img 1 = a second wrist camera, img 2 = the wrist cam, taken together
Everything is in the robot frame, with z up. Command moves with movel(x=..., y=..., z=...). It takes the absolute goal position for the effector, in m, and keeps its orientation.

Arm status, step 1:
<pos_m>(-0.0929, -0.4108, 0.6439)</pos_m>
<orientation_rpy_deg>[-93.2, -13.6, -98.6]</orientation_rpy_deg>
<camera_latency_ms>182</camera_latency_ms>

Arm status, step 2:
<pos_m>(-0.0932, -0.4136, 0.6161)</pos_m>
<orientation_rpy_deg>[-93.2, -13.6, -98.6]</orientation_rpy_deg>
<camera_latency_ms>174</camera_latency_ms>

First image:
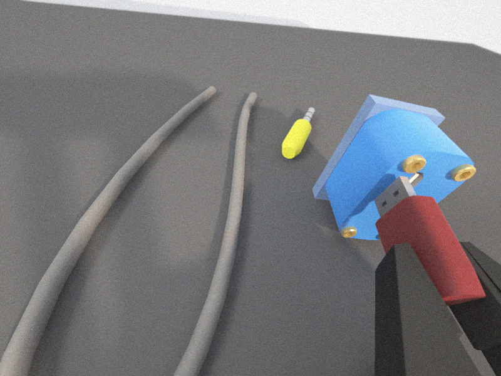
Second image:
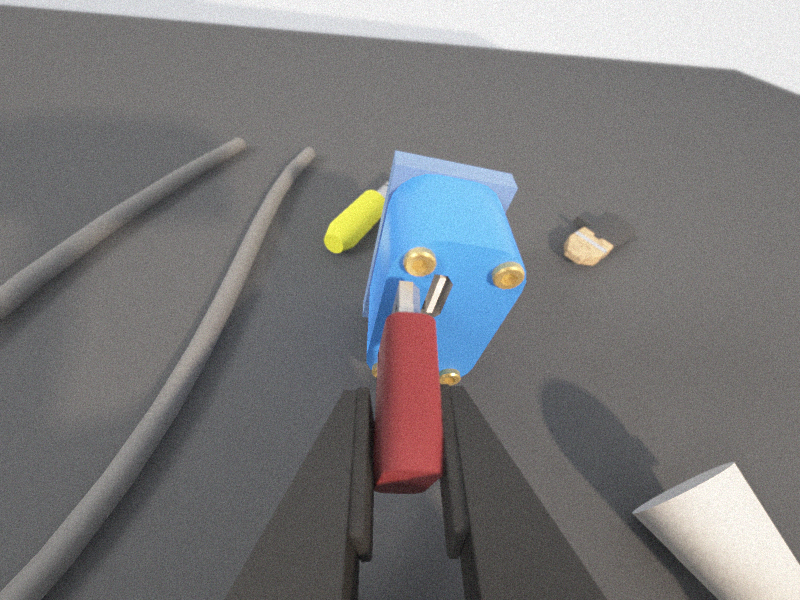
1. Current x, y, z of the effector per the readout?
(-0.0932, -0.4136, 0.6161)
